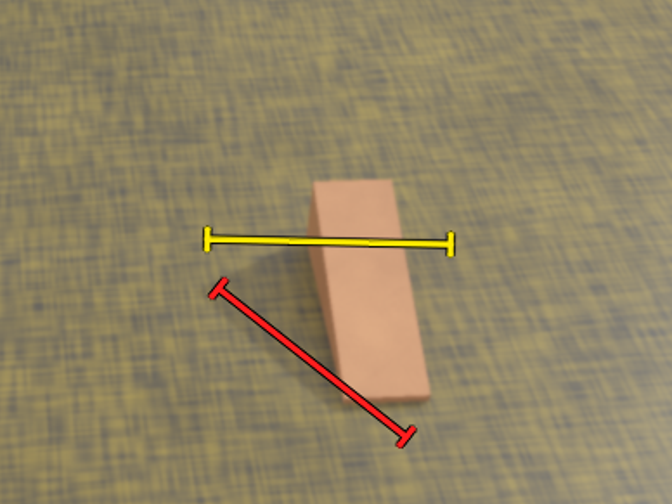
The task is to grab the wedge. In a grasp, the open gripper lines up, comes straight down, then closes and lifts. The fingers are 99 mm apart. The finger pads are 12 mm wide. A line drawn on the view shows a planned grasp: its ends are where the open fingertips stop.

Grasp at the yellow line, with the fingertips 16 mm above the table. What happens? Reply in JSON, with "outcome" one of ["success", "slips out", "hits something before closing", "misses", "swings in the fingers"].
{"outcome": "success"}
